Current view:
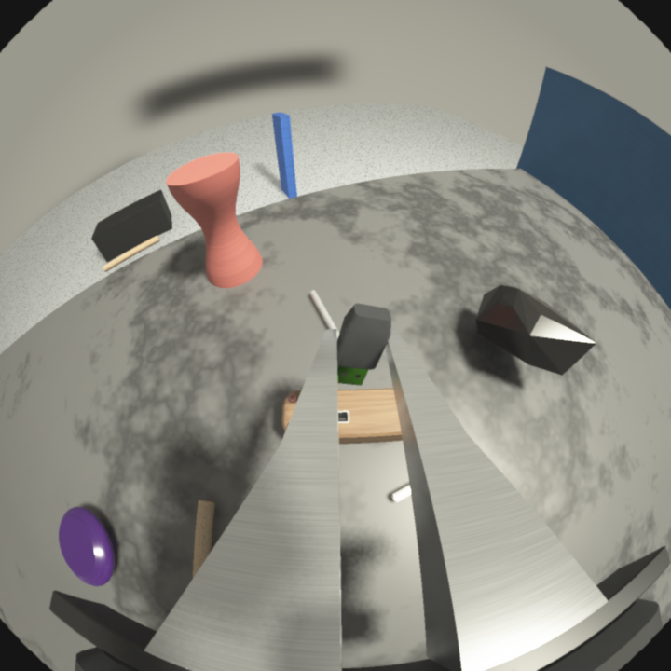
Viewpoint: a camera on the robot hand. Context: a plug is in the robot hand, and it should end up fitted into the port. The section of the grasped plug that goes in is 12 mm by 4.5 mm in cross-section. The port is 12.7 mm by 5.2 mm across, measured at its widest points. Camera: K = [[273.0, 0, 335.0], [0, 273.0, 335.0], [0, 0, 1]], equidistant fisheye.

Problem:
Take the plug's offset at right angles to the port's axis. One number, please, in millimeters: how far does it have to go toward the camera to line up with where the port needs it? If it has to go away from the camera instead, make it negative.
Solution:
+5.0 mm
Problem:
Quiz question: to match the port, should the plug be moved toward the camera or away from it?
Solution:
Toward it
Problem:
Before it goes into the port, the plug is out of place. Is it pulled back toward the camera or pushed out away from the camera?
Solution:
Pushed out
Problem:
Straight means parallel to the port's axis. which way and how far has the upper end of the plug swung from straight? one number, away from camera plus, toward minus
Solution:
+17°
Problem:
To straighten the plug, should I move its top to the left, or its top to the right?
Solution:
Top to the left
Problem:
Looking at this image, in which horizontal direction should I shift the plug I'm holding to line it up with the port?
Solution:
To the left.
